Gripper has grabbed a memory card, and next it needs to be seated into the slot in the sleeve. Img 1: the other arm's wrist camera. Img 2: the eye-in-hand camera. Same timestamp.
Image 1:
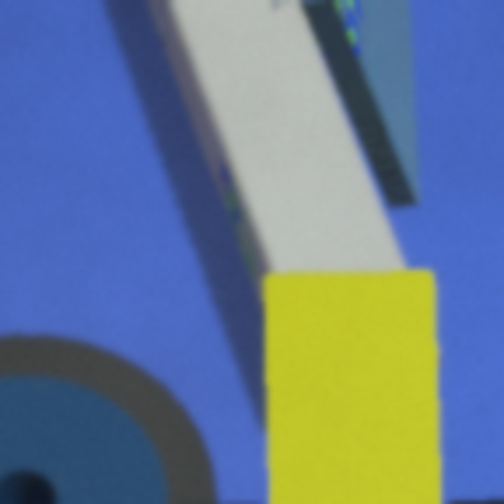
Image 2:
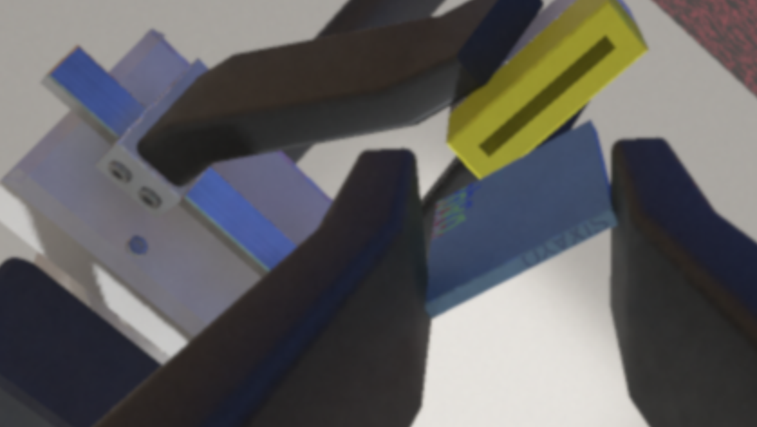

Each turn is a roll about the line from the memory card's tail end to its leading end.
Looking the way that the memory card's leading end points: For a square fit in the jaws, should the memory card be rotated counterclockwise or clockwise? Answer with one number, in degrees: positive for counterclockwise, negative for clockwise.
-27
